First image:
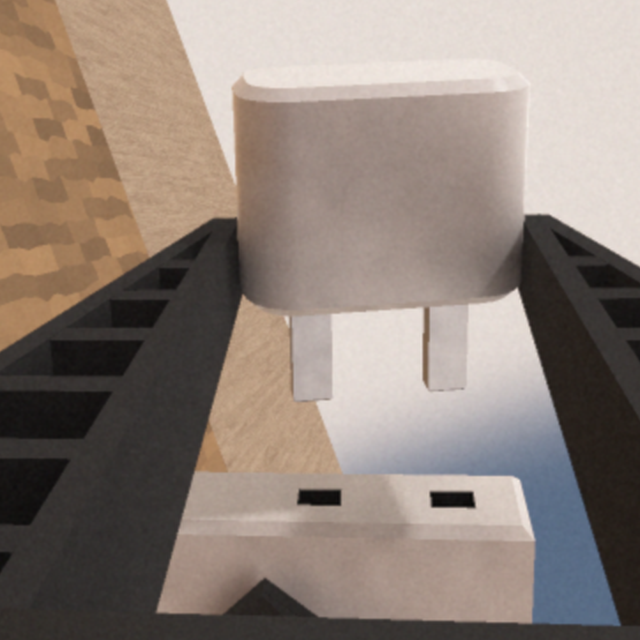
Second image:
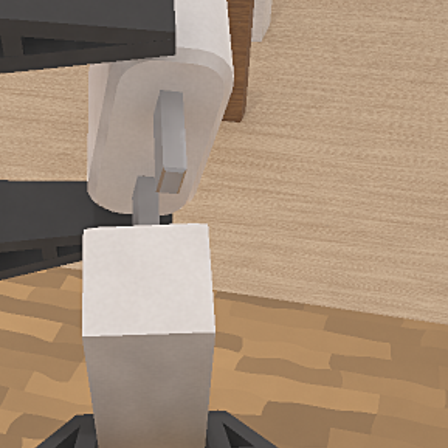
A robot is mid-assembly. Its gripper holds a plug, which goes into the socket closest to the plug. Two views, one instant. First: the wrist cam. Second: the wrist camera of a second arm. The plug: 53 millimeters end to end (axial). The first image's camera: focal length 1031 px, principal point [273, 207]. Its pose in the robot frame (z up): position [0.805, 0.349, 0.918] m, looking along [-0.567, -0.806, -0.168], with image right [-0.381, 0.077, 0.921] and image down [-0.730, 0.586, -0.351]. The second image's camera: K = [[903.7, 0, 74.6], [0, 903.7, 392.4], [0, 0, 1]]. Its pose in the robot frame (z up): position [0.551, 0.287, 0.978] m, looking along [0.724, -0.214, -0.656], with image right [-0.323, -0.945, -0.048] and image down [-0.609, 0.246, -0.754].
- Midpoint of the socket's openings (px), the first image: [385, 498]
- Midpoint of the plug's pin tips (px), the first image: [378, 391]
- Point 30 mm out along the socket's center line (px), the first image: [383, 332]
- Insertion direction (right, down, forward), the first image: [0.04, 0.96, 0.29]
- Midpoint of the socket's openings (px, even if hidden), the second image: [146, 307]
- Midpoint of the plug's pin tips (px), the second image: [158, 224]
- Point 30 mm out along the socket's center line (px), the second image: [142, 171]
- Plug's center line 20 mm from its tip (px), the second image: [155, 139]
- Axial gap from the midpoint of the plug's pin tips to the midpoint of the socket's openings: 18.4 mm
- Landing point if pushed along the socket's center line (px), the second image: [161, 310]
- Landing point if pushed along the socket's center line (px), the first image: [379, 490]

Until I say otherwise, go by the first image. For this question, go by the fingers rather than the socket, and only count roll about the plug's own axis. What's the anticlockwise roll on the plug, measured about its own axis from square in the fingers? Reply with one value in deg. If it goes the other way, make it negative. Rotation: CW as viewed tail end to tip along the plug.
+12

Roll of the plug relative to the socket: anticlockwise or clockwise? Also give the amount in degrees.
12° anticlockwise

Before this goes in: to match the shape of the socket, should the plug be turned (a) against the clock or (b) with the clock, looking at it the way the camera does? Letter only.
b

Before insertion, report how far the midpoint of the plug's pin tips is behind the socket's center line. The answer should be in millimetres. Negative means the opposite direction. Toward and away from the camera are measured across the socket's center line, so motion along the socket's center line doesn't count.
+2.5

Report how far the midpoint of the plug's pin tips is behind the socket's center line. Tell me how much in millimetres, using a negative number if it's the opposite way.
+2.5

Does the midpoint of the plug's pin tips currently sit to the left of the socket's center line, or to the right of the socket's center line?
Left

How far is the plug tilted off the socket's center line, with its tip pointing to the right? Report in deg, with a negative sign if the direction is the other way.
-1
